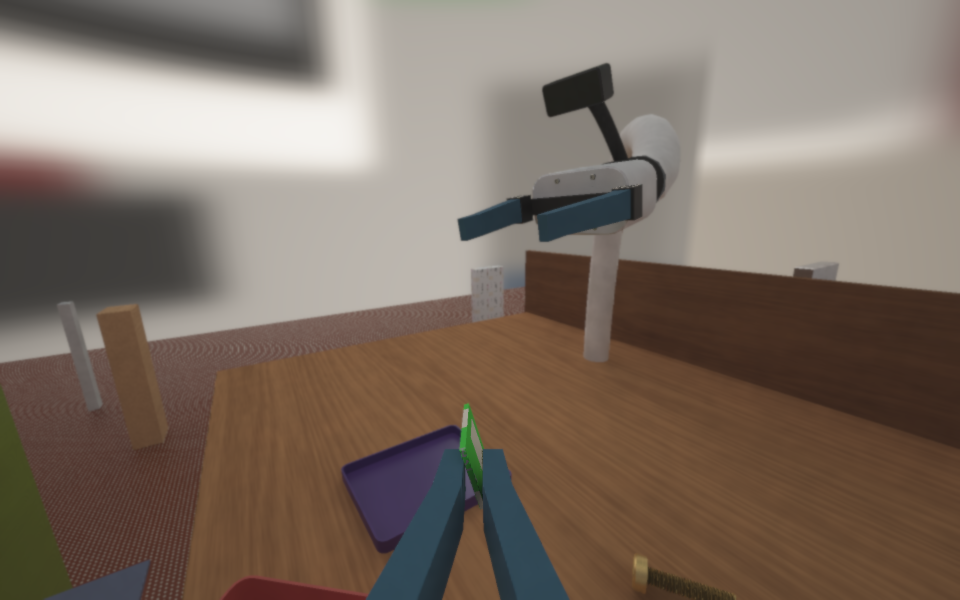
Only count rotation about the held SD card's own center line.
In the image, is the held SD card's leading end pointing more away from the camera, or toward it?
Away
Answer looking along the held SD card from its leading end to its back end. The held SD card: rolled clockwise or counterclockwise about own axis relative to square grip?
Clockwise
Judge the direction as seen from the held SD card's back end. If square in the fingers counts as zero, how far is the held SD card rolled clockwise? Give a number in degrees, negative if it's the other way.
-15.9
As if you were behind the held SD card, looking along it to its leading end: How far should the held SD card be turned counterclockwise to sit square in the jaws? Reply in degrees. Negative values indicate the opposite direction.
-15.9
